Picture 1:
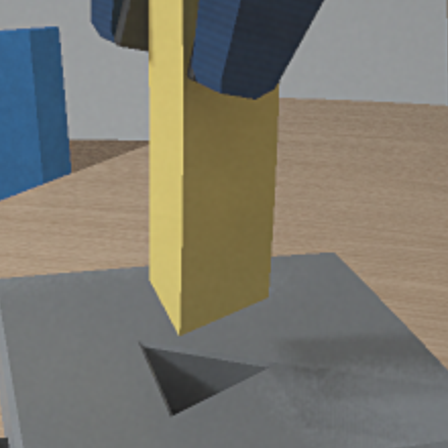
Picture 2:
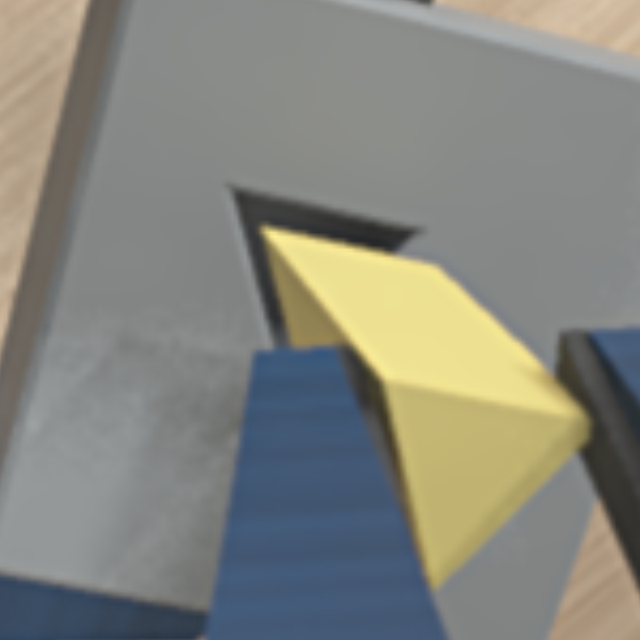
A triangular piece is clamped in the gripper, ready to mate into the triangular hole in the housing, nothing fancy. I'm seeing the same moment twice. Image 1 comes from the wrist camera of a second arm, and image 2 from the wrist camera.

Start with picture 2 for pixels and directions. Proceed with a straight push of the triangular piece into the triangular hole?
Yes. It's lined up and straight, so guide it straight in.
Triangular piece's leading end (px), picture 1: x=199, y=303
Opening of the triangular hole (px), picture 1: x=195, y=371
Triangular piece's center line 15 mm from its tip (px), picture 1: x=203, y=143
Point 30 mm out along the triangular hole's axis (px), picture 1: x=203, y=52
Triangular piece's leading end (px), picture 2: x=335, y=298
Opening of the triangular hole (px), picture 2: x=311, y=267
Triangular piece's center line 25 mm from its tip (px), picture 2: x=451, y=437
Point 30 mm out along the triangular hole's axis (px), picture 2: x=440, y=422
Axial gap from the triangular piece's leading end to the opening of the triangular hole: 7.1 mm
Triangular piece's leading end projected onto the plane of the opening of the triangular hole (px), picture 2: x=310, y=268
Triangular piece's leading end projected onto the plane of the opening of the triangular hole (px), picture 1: x=196, y=371
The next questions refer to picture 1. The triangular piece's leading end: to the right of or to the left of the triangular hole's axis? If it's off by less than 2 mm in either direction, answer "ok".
ok
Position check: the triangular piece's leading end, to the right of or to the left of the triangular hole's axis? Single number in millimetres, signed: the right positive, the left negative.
0.1
